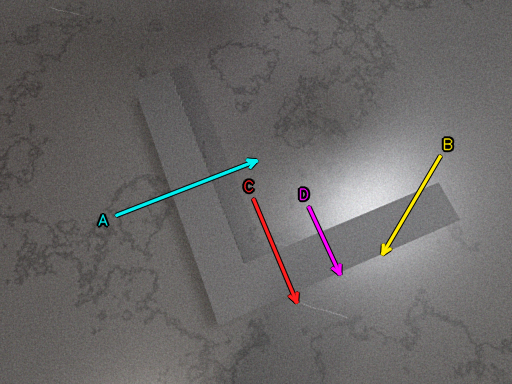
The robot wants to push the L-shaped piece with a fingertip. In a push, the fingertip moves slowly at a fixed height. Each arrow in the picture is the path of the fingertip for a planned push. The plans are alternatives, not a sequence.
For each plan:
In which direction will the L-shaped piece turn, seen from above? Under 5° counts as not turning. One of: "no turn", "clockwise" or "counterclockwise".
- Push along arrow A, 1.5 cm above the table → clockwise
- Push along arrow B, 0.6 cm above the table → clockwise
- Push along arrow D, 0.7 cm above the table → clockwise
